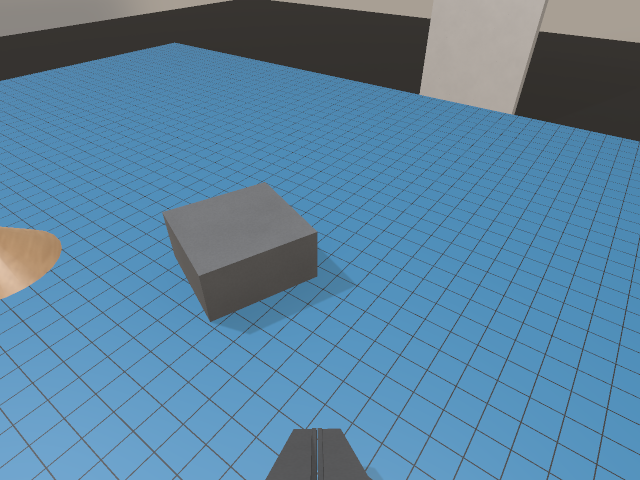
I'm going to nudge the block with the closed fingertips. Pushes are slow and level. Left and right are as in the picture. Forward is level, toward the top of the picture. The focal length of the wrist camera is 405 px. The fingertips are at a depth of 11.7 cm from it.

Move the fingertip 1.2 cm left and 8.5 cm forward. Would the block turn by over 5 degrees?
Yes.
